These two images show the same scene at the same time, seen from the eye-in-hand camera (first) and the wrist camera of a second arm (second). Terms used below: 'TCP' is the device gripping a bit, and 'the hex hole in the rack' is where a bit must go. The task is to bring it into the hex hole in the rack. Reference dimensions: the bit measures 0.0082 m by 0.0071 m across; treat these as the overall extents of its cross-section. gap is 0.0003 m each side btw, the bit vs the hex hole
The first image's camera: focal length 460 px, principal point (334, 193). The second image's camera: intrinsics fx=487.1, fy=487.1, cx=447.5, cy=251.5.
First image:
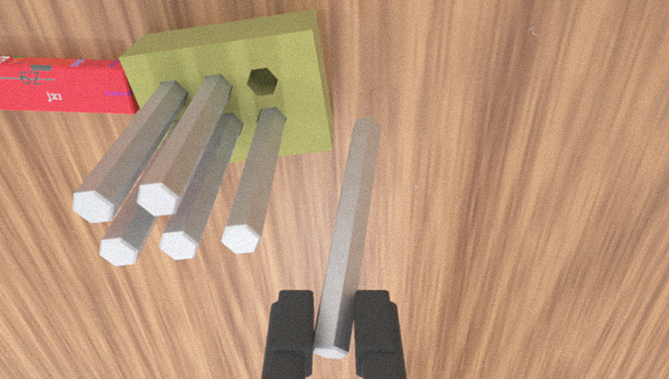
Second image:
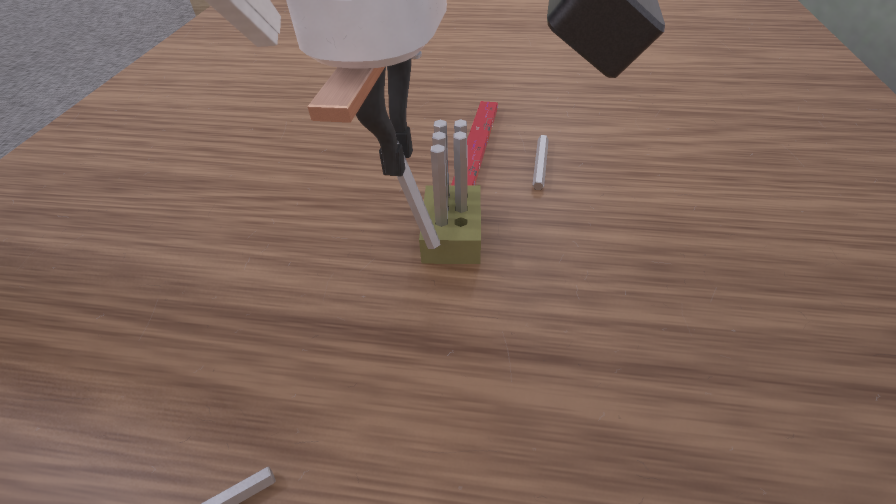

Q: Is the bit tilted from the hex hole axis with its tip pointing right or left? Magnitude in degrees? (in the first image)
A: 7 degrees right
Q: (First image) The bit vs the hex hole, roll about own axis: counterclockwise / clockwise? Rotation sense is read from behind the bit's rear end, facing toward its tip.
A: Counterclockwise
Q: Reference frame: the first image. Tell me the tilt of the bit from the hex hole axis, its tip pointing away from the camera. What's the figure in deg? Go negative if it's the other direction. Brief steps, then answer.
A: Tip at (367, 126)
50 mm back along its center line: (337, 300)
If it were straight, that would be at (381, 254)
The difference has a component of 62.8 px away from the camera
At about 3.61 px/mm, that's 62.8 / 3.61 = 17.4 mm
Its rear end leans asin(17.4 / 50) = 20° that way, so its tip points towards the camera
Answer: -20
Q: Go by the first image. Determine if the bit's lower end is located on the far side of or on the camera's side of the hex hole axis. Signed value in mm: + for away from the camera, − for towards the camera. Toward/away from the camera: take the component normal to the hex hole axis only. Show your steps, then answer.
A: The first image: tip at (367, 126), hex hole at (262, 82)
The second image: tip at (434, 245), hex hole at (460, 222)
Let g be the gap along the axis, d the offset away from the first image's camera, and s the offset to the right in the first image
s ≈ 29.4 mm
In the first image it looks 0.9 mm out along the axis: 0.41 g + 0.88 d - 0.25 s = 0.9
In the second image it looks -12.6 mm out along the axis: 0.75 g + 0.19 d - 0.63 s = -12.6
Solving: g = 6.3 mm, d = 6.5 mm
Answer: 6.5
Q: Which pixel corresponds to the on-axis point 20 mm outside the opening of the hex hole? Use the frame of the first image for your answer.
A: (251, 115)
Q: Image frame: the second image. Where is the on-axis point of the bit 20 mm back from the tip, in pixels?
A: (421, 215)
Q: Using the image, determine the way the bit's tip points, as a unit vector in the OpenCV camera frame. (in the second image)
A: [0.33, 0.80, 0.50]
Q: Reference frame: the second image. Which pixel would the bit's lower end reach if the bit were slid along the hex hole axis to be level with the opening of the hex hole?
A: (434, 253)
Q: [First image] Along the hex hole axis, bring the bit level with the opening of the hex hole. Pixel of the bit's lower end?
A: (366, 115)
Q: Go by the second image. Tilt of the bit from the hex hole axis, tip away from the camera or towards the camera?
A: Towards
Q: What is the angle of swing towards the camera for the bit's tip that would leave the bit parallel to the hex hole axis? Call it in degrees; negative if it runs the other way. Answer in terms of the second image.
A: -14
